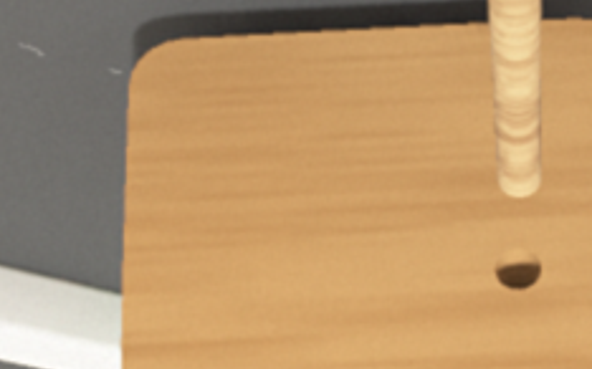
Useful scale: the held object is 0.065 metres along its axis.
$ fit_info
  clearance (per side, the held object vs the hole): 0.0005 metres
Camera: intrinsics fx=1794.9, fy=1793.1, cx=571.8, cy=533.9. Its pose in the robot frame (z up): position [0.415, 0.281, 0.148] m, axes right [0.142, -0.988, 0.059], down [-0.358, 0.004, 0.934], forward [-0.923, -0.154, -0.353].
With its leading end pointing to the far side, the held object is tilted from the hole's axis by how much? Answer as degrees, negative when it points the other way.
1
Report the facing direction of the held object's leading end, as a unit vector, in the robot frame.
[-0.99, -0.13, -0.02]
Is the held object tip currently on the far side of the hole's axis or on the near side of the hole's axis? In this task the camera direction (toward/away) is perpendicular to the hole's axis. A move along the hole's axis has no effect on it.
near side
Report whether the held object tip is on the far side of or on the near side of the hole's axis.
near side
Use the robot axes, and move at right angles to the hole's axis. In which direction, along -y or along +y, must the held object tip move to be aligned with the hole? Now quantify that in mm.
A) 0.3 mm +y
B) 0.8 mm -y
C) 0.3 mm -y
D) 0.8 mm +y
D
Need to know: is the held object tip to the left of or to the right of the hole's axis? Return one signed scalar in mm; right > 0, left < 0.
0.8
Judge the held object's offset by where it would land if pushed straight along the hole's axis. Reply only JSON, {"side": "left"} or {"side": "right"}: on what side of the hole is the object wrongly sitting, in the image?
{"side": "right"}
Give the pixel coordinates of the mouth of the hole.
(518, 269)
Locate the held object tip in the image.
(519, 177)
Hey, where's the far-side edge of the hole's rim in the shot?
(517, 248)
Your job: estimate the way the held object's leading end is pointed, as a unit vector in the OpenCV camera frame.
[-0.01, 0.34, 0.94]
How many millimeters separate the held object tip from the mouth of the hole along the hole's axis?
24.9 mm
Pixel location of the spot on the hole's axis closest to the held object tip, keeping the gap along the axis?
(510, 154)
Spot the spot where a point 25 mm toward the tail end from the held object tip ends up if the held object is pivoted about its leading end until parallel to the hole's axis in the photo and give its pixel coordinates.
(510, 32)
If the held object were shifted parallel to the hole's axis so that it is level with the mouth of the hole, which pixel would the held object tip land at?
(525, 290)
